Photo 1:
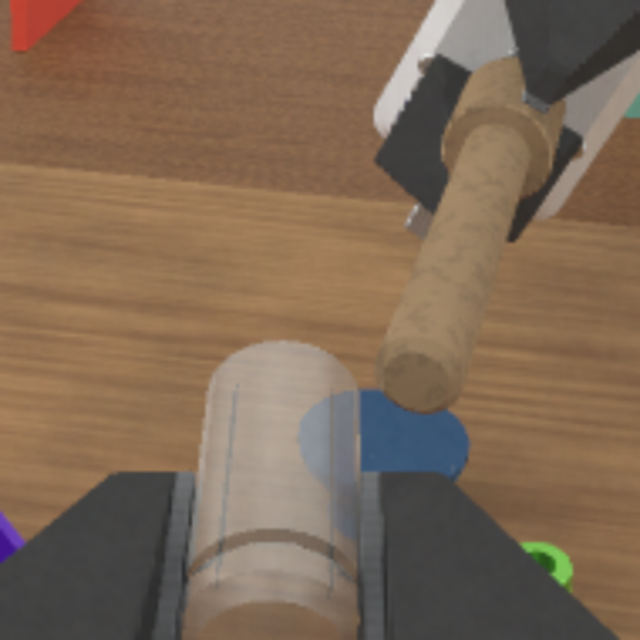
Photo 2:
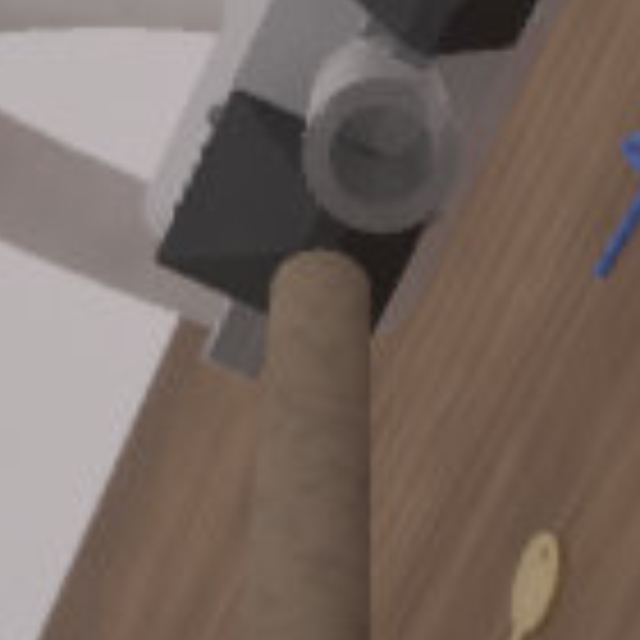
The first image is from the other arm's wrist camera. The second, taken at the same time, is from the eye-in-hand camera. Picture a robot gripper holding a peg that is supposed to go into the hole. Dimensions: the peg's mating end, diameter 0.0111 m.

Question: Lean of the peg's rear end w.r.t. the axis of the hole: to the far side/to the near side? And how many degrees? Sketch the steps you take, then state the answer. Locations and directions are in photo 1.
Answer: Tip at [416, 381]
50 mm back along its center line: [481, 195]
If it were straight, that would be at [399, 157]
The difference has a component of 32.3 px to the far side
At about 5.45 px/mm, that's 32.3 / 5.45 = 5.9 mm
Its rear end leans asin(5.9 / 50) = 7° that way, so its tip points to the near side
Answer: 7 degrees to the far side
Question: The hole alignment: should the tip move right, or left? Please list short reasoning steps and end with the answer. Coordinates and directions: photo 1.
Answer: Tip at [416, 381], hole at [283, 399]
Gap along the axis ≈ 3.1 mm
Pushed straight in, it lands at [417, 400]
Its miss has a component of 134.6 px right
Scale that way ≈ 8.45 px/mm
Offset = 134.6 / 8.45 = 15.9 mm
Answer: left
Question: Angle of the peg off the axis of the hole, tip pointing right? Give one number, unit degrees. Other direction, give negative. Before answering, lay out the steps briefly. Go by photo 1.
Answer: Tip at [416, 381]
50 mm back along its center line: [481, 195]
If it were straight, that would be at [399, 157]
The difference has a component of 82.5 px right
At about 6.5 px/mm, that's 82.5 / 6.5 = 12.7 mm
Its rear end leans asin(12.7 / 50) = 15° that way, so its tip points left
Answer: -15
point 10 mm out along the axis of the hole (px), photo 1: [286, 343]
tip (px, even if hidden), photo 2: [321, 285]
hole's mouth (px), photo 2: [381, 155]
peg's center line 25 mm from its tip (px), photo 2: [315, 418]
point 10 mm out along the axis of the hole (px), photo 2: [382, 174]
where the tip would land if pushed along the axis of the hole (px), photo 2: [321, 278]
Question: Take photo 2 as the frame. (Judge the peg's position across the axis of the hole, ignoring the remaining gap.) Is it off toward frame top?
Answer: No
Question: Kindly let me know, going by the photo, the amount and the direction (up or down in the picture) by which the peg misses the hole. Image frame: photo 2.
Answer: Down, 14.4 mm
